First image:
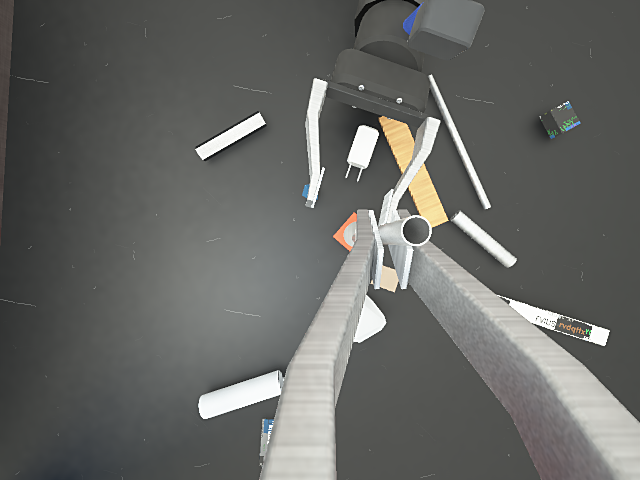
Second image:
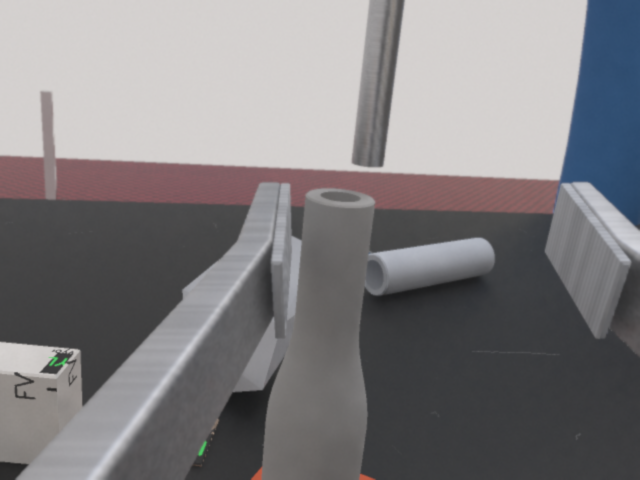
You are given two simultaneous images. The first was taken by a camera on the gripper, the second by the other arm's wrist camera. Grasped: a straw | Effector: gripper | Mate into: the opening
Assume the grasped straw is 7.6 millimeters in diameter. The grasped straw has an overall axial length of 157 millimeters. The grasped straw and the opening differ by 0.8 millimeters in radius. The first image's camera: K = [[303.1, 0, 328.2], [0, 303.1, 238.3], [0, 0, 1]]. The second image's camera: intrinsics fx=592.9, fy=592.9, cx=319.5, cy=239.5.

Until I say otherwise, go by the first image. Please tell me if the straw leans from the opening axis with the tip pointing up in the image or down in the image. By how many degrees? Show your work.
Tip at [356, 238]
50 mm back along its center line: [364, 237]
If it were straight, that would be at [364, 237]
The difference has a component of 0.0 px down in the image
At about 1.67 px/mm, that's 0.0 / 1.67 = 0.0 mm
Its back end leans asin(0.0 / 50) = 0° that way
Answer: 0°
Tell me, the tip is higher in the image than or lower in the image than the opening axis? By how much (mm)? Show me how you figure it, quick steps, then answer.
Tip at [356, 238], opening at [365, 232]
Gap along the axis ≈ 6.8 mm
Pushed straight in, it lands at [356, 238]
Its miss has a component of 5.6 px down in the image
Scale that way ≈ 1.27 px/mm
Offset = 5.6 / 1.27 = 4.4 mm
Answer: Lower, 4.4 mm
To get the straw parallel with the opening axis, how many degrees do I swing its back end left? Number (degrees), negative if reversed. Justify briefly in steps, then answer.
Tip at [356, 238]
50 mm back along its center line: [364, 237]
If it were straight, that would be at [364, 237]
The difference has a component of 0.0 px right
At about 1.67 px/mm, that's 0.0 / 1.67 = 0.0 mm
Its back end leans asin(0.0 / 50) = 0° that way
Answer: 0
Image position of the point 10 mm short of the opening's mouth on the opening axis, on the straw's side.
[366, 232]
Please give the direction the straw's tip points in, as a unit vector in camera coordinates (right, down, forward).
[0.00, 0.01, 1.00]
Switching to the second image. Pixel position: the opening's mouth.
[340, 196]
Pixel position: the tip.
[367, 164]
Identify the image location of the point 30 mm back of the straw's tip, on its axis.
[383, 27]
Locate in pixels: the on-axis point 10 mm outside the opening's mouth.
[345, 152]
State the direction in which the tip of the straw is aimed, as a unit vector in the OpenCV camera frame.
[-0.09, 0.95, 0.31]
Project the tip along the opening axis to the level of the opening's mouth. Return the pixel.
[363, 192]
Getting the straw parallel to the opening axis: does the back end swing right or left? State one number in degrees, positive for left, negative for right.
0
